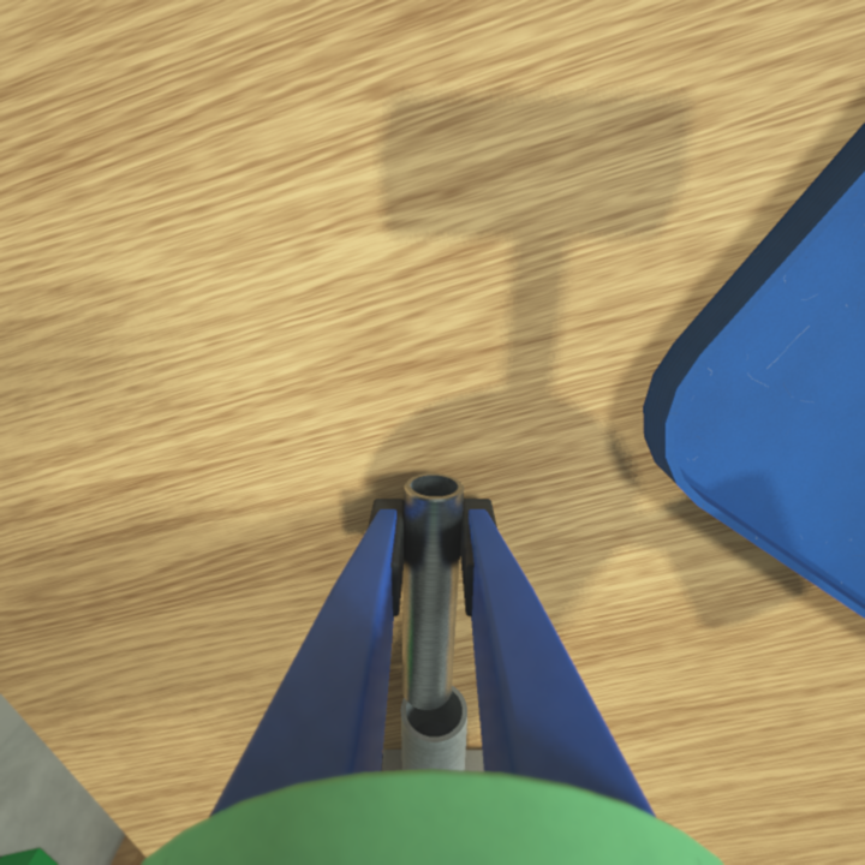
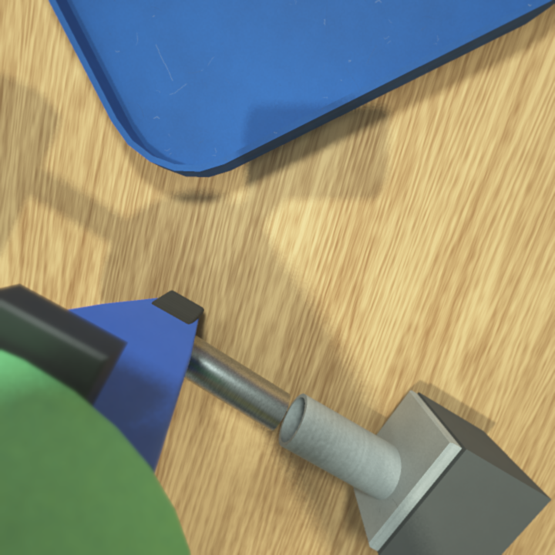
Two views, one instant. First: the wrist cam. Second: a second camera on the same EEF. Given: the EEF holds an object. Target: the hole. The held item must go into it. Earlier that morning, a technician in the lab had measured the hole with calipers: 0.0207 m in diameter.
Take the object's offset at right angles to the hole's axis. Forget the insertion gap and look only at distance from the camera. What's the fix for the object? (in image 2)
Move it toward the camera.

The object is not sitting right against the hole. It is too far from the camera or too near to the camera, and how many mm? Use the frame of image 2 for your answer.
Too far from the camera, by 5.4 mm.
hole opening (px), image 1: (434, 709)
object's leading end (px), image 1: (426, 687)
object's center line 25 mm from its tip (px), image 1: (428, 634)
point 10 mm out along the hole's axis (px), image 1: (434, 689)
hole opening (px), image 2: (292, 418)
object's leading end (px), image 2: (279, 411)
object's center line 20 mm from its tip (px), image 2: (243, 389)
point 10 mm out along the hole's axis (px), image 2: (274, 408)
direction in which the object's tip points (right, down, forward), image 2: [0.84, 0.54, 0.06]
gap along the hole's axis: 5.3 mm
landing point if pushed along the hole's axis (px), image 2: (289, 417)
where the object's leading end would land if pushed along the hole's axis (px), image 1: (426, 697)

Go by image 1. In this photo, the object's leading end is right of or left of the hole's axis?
left

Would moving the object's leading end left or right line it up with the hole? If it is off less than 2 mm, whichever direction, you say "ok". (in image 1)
right
